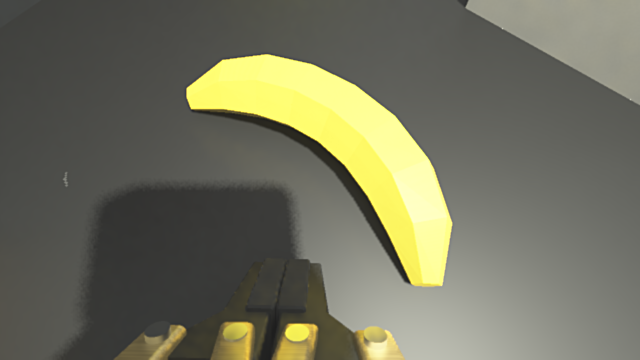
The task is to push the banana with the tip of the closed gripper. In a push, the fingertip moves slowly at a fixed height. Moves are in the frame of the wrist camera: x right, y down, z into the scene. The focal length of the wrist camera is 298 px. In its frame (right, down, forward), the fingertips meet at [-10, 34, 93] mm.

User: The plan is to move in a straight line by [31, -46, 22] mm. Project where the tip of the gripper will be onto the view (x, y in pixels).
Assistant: [373, 149]

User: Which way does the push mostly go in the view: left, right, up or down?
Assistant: up

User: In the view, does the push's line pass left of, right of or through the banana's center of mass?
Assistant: Right of it

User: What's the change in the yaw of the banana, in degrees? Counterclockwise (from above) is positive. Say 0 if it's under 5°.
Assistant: 24
